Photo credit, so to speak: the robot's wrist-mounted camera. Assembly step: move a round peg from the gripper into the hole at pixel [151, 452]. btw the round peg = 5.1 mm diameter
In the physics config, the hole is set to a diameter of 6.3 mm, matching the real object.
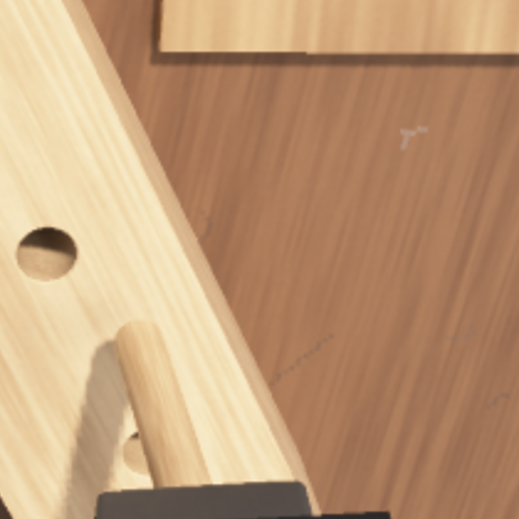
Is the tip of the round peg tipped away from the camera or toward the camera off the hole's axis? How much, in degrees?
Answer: away, 2.3°
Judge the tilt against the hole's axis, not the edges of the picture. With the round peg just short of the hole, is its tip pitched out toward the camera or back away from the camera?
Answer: Back away from the camera
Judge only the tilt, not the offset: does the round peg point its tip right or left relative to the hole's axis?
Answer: left
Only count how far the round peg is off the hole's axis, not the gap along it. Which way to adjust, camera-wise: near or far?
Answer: Far.
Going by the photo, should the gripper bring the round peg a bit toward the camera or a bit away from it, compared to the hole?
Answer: A bit away from the camera, 19.6 mm.
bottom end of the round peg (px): x=138, y=340
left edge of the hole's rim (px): x=123, y=459
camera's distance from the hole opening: 19.6 cm
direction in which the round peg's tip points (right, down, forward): [-0.13, -0.37, 0.92]
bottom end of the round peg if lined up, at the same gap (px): x=161, y=497
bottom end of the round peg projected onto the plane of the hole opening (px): x=128, y=300
